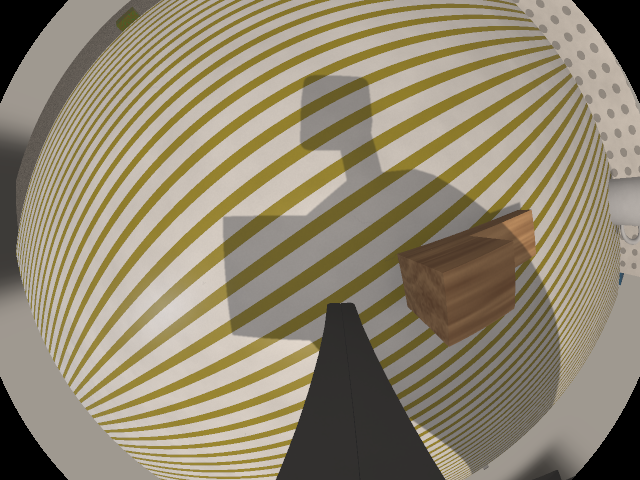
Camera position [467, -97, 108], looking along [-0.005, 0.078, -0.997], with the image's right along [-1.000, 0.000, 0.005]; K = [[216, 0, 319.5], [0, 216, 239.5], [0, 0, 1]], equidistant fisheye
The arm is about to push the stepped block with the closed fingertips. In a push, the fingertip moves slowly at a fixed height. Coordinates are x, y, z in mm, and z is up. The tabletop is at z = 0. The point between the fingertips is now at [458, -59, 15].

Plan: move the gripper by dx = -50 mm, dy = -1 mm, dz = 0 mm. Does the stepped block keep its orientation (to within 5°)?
No.

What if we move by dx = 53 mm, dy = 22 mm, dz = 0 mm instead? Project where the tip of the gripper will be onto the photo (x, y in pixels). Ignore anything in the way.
[234, 340]
